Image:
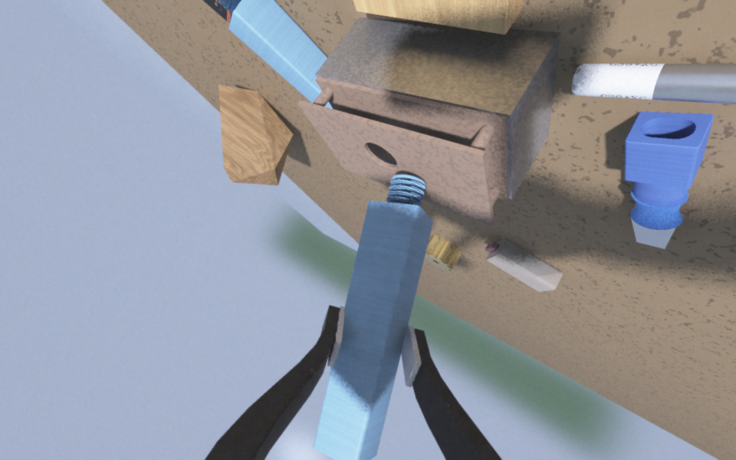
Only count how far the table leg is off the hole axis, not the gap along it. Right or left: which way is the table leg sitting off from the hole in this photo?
right
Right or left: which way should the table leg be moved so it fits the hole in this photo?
left
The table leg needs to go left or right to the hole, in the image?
Left
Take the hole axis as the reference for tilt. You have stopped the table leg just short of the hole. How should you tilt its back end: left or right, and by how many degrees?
Left, 19°
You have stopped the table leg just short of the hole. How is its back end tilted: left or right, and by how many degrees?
Right, 19°
